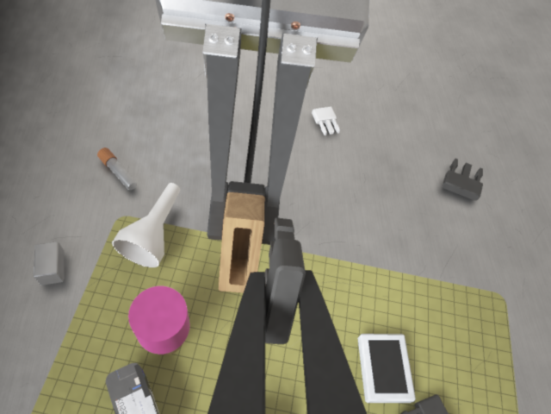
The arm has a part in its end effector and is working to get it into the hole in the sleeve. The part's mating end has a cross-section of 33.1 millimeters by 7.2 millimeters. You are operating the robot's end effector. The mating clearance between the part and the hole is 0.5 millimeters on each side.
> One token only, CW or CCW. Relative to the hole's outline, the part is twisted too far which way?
CW
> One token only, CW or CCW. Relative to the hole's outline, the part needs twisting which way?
CCW
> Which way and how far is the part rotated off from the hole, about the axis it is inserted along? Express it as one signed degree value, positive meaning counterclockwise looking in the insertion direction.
-2°
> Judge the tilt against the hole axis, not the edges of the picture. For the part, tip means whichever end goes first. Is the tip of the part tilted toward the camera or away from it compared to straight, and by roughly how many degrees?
Away from the camera, 4°
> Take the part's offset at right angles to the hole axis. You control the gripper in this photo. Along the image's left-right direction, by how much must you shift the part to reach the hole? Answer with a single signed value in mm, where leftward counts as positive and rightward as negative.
+16.7 mm
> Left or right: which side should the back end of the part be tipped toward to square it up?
Left
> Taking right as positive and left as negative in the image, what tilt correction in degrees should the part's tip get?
2°
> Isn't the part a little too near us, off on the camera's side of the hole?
Yes
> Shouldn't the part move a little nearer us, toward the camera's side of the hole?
No
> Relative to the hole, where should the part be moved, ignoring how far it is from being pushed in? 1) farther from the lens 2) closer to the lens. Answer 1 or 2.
1
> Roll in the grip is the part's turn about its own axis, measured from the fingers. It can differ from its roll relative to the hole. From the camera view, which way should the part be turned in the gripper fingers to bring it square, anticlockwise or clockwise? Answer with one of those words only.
anticlockwise
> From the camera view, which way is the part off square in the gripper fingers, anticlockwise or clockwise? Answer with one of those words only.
clockwise
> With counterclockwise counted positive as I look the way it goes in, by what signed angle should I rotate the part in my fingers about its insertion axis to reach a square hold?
11°
